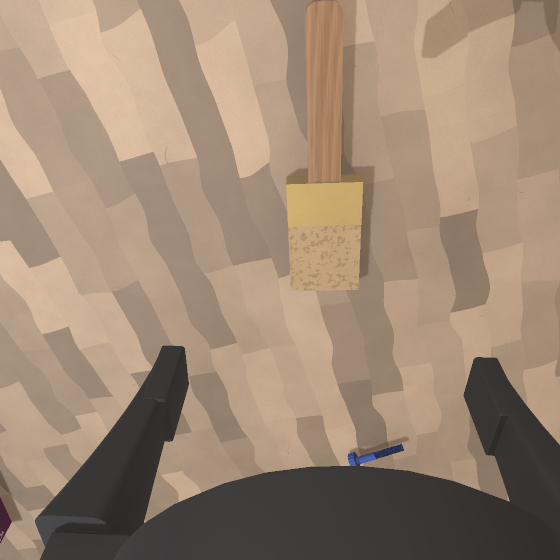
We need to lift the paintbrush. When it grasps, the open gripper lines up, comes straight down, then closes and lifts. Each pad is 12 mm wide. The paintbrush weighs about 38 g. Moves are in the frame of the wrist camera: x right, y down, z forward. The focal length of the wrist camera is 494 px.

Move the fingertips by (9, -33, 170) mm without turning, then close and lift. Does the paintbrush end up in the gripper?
Yes.

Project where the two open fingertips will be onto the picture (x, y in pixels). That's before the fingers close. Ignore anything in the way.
(252, 267) and (379, 271)

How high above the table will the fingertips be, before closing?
4 mm

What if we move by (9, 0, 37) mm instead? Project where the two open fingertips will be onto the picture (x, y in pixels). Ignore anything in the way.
(230, 348) and (453, 356)

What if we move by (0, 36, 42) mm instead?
(208, 442) and (424, 451)

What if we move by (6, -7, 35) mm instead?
(221, 329) and (445, 337)

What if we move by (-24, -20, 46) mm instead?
(146, 292) and (357, 300)

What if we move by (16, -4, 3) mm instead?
(244, 349) and (519, 359)
